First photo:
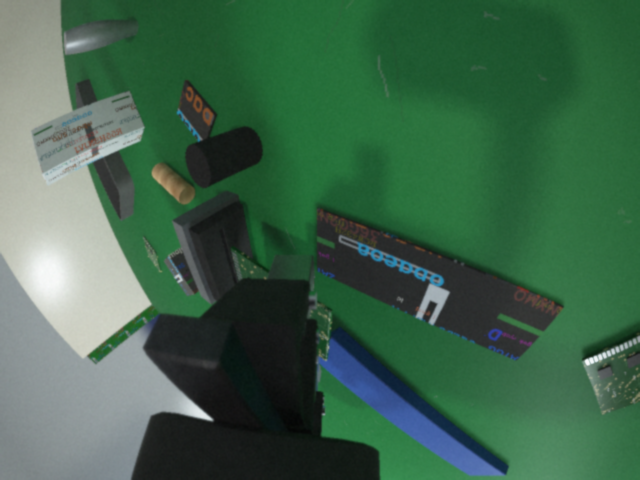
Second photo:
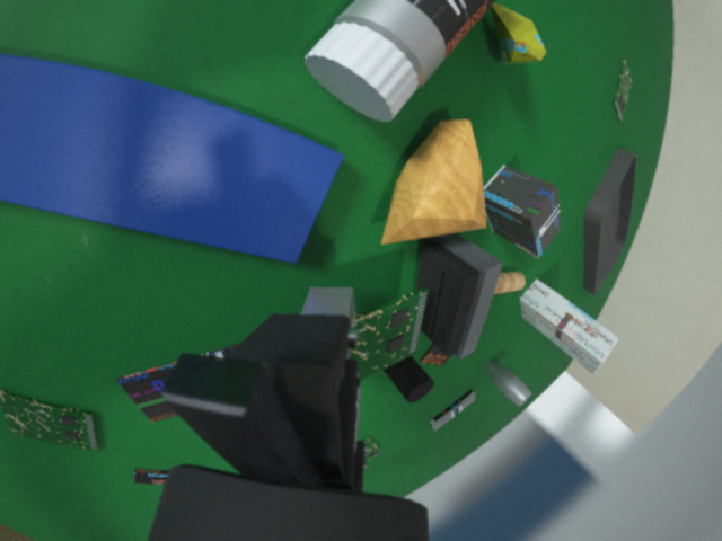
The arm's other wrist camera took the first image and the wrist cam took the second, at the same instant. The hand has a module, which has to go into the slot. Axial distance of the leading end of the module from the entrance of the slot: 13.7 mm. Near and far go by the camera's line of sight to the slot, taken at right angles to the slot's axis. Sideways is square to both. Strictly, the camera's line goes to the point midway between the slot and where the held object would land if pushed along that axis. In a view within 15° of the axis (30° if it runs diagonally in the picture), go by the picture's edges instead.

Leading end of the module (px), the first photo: (238, 275)
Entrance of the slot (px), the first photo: (229, 258)
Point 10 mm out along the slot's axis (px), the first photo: (241, 266)
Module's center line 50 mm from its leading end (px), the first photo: (320, 333)
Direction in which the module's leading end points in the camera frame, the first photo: [-0.79, -0.39, 0.47]
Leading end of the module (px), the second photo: (420, 322)
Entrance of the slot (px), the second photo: (436, 305)
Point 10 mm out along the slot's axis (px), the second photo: (419, 312)
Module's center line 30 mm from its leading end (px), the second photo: (359, 350)
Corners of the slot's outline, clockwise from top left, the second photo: (441, 270), (444, 272), (432, 334), (429, 332)
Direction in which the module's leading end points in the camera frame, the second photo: [0.85, -0.27, 0.46]
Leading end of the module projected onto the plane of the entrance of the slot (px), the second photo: (444, 311)
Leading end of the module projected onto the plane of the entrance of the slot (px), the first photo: (221, 264)

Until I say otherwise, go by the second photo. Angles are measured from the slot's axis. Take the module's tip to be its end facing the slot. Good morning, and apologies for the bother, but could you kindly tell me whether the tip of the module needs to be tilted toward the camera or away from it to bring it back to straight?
Toward

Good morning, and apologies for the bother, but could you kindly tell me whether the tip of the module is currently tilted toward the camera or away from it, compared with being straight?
Away

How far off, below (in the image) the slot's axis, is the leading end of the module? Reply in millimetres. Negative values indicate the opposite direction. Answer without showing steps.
4.2

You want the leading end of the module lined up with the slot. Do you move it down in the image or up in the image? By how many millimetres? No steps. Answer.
Up, 4.2 mm

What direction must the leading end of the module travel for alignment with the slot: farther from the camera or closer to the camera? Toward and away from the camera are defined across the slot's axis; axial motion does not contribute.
Farther

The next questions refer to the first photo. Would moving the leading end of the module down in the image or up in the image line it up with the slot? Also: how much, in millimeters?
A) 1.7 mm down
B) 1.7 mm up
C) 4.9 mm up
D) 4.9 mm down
C

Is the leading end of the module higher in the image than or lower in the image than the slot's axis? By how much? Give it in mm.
Lower, 4.9 mm
